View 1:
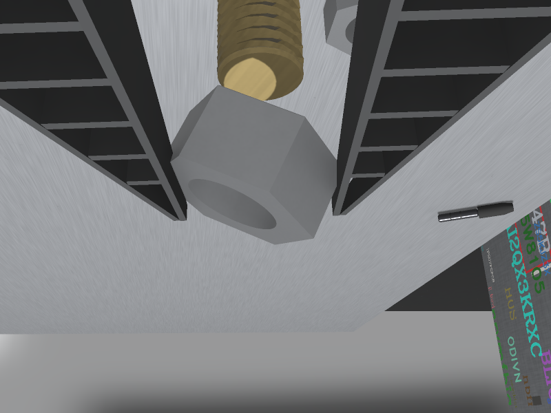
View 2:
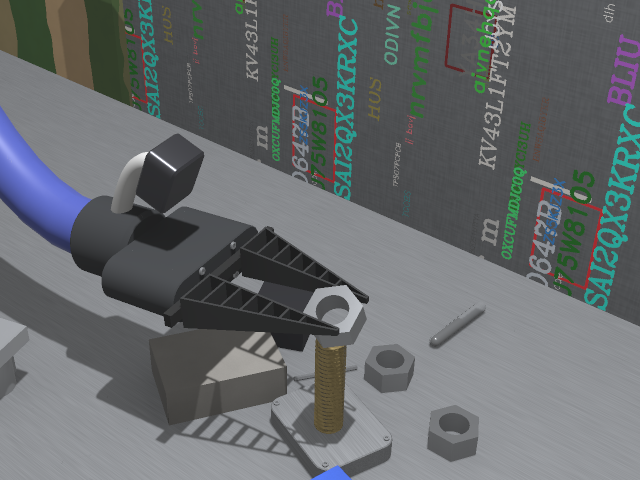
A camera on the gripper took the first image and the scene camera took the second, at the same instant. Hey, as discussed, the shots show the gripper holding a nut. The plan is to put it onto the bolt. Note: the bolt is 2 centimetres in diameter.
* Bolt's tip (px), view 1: (260, 78)
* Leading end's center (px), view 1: (265, 138)
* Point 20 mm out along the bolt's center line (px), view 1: (262, 158)
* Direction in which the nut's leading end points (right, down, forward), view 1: [0.40, -0.86, 0.32]
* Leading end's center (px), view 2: (337, 323)
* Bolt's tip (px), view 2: (331, 338)
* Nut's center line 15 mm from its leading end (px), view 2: (333, 311)
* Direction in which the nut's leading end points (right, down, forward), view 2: [0.18, 0.53, 0.83]
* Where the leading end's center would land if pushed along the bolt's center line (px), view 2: (336, 340)
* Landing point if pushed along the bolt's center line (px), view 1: (263, 87)

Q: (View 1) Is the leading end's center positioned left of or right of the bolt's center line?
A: Right

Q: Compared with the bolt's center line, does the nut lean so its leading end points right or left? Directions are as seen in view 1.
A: Right

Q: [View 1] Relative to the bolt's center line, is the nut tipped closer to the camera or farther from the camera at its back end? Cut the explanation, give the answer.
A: Farther

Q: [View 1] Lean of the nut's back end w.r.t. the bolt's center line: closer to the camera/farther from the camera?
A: Farther

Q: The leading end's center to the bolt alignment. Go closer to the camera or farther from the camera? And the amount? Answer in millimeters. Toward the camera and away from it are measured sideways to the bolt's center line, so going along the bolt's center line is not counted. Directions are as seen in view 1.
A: Closer, 3.4 mm

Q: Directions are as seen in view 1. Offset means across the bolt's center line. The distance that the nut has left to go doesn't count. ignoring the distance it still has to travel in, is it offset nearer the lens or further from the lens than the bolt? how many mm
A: further from the lens, 3.4 mm
